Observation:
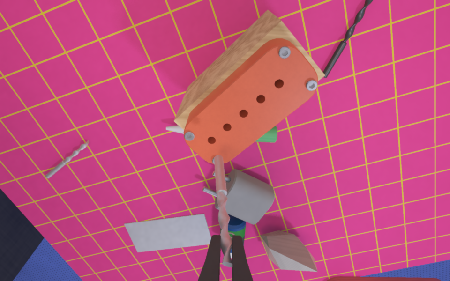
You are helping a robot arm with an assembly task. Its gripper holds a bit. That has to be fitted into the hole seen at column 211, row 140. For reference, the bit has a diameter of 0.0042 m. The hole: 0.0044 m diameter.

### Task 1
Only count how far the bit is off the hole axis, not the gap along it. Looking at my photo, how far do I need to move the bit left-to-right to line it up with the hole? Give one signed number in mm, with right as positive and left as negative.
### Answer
-4.3 mm

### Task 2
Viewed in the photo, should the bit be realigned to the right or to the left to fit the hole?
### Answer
Left

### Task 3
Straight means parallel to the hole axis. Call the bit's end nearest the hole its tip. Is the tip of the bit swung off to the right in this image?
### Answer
No.

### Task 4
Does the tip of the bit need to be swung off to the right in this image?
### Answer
Yes.
